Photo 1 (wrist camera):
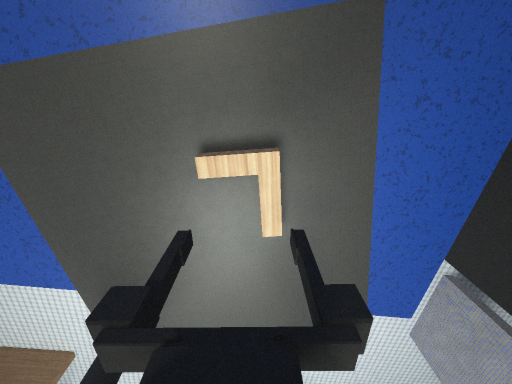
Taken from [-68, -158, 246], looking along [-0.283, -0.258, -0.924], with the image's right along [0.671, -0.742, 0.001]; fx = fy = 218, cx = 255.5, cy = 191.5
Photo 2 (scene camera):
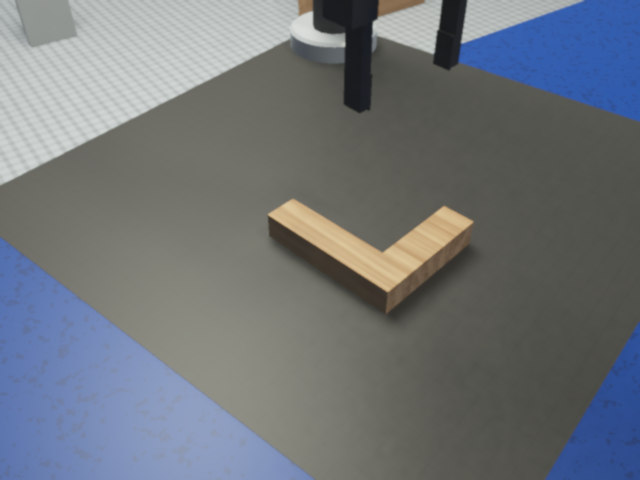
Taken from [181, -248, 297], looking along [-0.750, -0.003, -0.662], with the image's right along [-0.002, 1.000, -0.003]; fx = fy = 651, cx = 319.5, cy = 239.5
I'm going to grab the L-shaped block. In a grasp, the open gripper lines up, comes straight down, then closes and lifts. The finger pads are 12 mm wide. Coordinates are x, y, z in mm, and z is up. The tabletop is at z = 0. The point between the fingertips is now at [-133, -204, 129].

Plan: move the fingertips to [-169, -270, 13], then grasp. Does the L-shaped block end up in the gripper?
Yes.

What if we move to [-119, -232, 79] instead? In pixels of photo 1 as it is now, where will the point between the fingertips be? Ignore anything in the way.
[280, 211]

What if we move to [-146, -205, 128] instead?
[228, 248]

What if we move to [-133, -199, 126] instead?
[235, 228]

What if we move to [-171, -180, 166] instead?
[150, 299]
